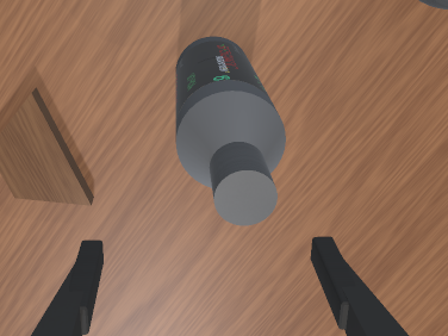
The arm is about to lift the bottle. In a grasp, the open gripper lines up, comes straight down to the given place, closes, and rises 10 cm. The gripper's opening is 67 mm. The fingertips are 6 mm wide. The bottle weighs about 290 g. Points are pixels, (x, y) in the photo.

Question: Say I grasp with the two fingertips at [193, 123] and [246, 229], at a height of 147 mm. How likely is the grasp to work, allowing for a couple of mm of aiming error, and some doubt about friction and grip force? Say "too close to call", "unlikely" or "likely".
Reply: too close to call
